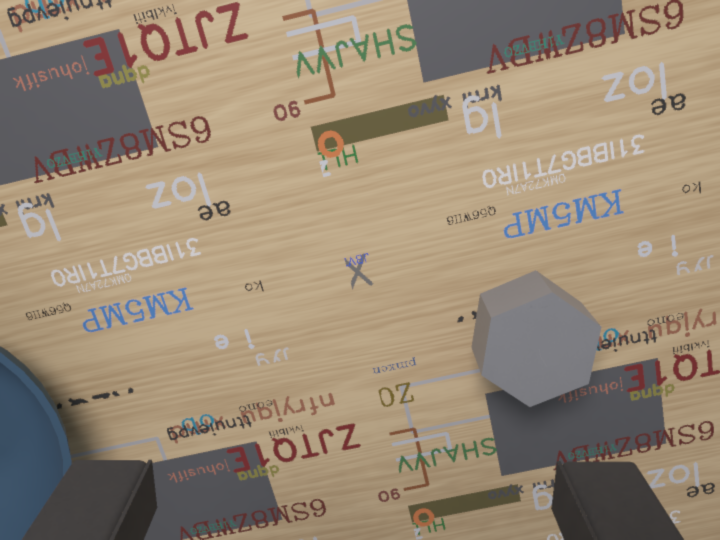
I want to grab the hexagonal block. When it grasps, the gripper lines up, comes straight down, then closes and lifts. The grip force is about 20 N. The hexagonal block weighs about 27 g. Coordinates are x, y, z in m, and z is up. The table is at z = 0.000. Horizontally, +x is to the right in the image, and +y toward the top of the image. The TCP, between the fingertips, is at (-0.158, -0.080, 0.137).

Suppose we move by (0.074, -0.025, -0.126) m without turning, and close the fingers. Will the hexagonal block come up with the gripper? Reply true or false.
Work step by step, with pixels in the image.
Open fingertips: (458, 325) and (653, 326)
Their height above the table: 0.011 m
Way in: clear.
The fingers overlap it by 0.012 m from their tips.
Width at the pads: 0.039 m
Once gripped, the pads press on it about 5° from head-on.
Weight: about 27 g
Center of mass: (532, 337), 0.005 m horizontally from the middle of where it's gripped
The pads can hold that.
Answer: true
